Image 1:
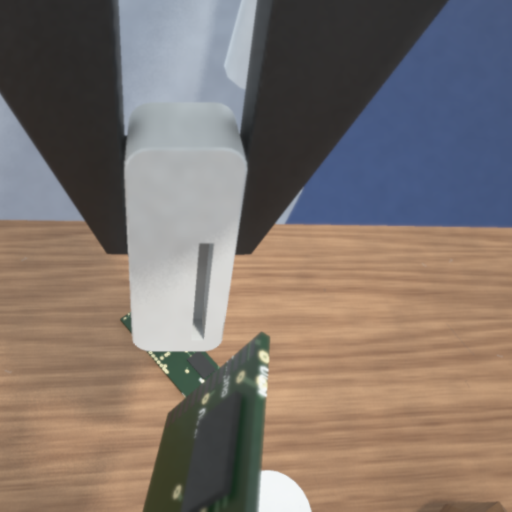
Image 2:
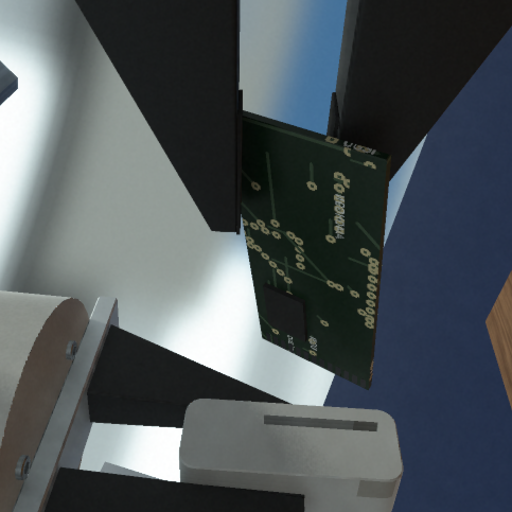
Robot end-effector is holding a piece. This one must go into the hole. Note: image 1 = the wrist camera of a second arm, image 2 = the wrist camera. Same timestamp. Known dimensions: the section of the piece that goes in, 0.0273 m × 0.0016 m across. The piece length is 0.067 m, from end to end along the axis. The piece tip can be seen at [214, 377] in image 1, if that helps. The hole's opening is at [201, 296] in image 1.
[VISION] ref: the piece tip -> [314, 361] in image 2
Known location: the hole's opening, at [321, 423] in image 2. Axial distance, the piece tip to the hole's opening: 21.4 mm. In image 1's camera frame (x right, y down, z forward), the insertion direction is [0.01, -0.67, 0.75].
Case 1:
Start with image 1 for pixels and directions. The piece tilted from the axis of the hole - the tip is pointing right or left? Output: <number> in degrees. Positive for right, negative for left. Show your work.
Tip at [214, 377]
20 mm back along its center line: [193, 492]
If it were straight, that would be at [227, 505]
The difference has a component of 31.8 px left
At about 7.49 px/mm, that's 31.8 / 7.49 = 4.2 mm
Its rear end leans asin(4.2 / 20) = 12° that way, so its tip points right
Answer: 12

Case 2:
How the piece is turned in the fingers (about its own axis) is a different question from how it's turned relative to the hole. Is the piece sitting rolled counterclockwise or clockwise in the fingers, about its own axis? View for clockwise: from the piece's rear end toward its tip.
Clockwise

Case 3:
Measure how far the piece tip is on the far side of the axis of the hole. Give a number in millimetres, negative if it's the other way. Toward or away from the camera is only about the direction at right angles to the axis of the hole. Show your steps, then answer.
Image 1: tip at [214, 377], hole at [201, 296]
Image 2: tip at [314, 361], hole at [321, 423]
Let g be the gap along the axis, d the offset away from image 1's camera, and s the offset to the right in image 1
s ≈ 0.8 mm
In image 1 it looks 13.5 mm out along the axis: 0.74 g + 0.67 d = 13.5
In image 2 it looks -3.5 mm across the axis (right is positive): 0.96 d - 0.29 s = -3.5
Solving: g = 21.3 mm, d = -3.4 mm
Answer: -3.4

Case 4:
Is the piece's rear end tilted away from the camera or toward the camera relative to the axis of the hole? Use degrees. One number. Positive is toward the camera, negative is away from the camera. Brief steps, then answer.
If it were straight, the piece would be seen about 57° from end-on
It's seen about 49° from end-on
Its rear end leans 57 - 49 = 8° toward the camera, so its tip points away from the camera
Answer: 8

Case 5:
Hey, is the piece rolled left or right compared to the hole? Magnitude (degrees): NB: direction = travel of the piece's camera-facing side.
30° right

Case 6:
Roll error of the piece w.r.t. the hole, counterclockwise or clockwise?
Clockwise
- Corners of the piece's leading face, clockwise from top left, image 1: [168, 412], [261, 330], [270, 335], [175, 416]
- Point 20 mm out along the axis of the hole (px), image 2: [329, 367]
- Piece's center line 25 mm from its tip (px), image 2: [311, 297]
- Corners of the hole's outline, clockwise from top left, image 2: [264, 414], [378, 422], [379, 431], [263, 424]
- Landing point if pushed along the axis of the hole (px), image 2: [307, 421]
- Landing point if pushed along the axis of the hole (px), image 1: [204, 284]
